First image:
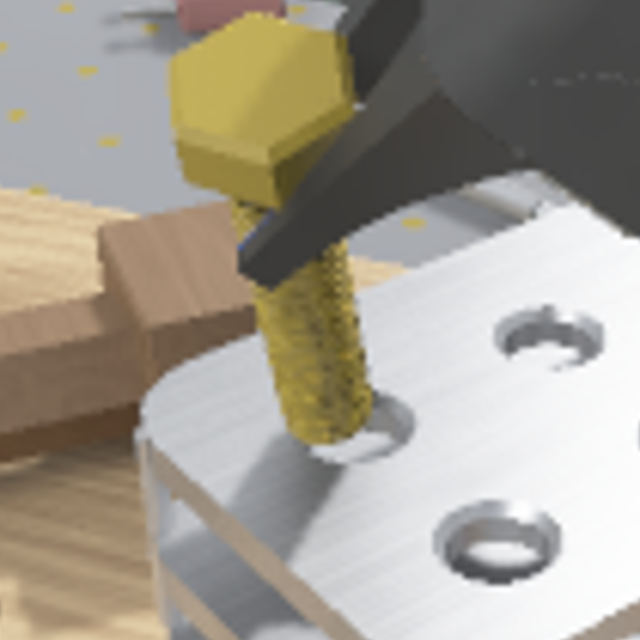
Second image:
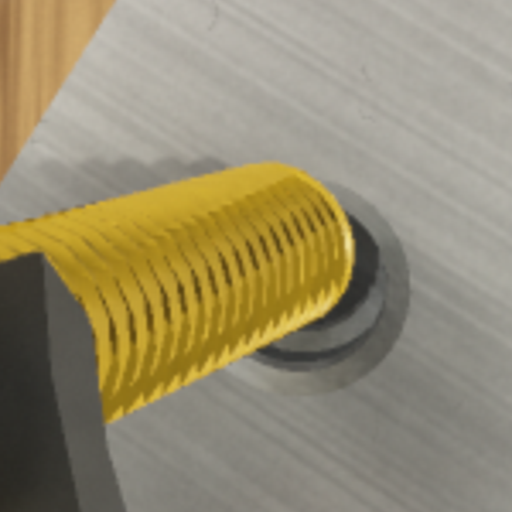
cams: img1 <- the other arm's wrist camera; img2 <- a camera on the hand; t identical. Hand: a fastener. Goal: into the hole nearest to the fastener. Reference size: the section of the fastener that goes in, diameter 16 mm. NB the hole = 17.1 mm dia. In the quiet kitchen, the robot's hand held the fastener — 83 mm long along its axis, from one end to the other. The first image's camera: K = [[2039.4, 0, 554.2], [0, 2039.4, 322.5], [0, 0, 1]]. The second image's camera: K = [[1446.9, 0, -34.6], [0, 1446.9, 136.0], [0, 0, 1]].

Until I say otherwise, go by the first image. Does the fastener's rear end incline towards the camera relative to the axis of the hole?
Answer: yes
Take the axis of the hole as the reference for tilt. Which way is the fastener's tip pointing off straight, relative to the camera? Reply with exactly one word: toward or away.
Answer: away
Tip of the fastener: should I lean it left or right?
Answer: Left.
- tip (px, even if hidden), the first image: (327, 408)
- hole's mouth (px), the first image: (355, 425)
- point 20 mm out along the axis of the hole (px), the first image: (350, 327)
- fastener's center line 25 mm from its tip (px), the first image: (310, 323)
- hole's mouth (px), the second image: (295, 285)
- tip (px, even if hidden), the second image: (274, 245)
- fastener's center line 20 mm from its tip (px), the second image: (176, 281)
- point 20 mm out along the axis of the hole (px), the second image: (288, 312)
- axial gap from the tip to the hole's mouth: 4 mm
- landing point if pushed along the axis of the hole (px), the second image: (276, 242)
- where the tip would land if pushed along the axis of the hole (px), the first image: (328, 426)
